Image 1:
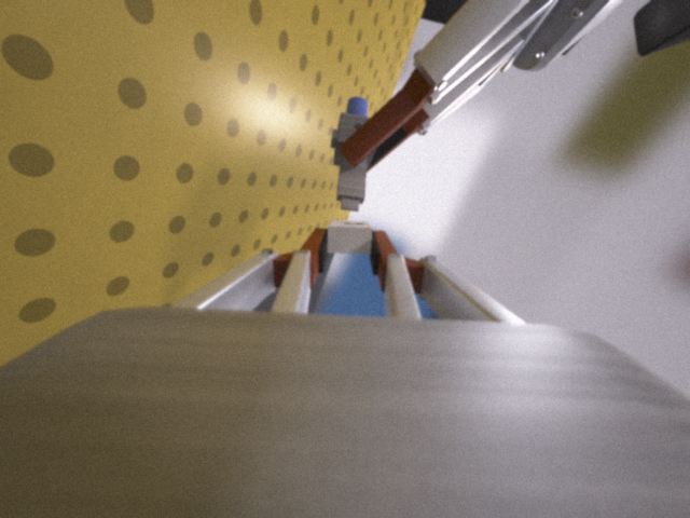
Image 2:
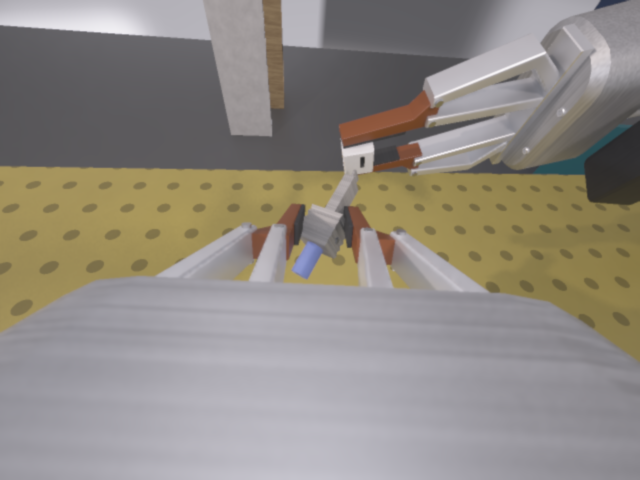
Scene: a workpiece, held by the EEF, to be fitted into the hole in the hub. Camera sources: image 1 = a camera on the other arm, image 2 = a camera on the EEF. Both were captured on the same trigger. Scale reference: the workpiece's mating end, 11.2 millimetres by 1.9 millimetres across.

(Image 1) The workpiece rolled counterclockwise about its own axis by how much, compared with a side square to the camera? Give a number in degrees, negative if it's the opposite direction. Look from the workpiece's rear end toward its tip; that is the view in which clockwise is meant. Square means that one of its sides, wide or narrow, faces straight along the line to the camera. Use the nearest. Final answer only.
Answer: 8

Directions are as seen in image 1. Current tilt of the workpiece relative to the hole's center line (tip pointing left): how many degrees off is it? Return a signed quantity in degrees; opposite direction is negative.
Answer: 1

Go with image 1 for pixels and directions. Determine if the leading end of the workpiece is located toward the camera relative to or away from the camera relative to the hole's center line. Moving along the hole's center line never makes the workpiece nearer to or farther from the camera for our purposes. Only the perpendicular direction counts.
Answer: Away

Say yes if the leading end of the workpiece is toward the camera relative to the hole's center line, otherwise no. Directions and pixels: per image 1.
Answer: No

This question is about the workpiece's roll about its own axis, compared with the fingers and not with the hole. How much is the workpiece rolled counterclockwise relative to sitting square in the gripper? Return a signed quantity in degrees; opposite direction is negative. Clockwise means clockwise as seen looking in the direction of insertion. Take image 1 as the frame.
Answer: 19

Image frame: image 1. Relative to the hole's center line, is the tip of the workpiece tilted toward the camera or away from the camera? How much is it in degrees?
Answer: 33° toward
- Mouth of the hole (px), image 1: [353, 223]
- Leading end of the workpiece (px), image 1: [349, 210]
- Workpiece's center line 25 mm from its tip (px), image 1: [352, 173]
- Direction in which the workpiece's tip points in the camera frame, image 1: [-0.07, 0.95, -0.30]
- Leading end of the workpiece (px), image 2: [356, 174]
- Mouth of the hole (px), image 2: [362, 162]
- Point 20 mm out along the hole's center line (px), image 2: [366, 187]
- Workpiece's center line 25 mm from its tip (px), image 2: [340, 203]
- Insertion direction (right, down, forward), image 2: [-0.07, -0.94, 0.34]
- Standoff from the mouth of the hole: 7.2 mm
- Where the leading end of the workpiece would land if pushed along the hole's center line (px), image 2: [355, 165]
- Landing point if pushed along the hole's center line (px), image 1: [349, 222]

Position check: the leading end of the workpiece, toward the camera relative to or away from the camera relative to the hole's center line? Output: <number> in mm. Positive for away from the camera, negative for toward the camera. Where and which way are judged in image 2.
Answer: 2.4

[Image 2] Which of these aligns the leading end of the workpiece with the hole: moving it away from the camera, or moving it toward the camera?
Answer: Toward
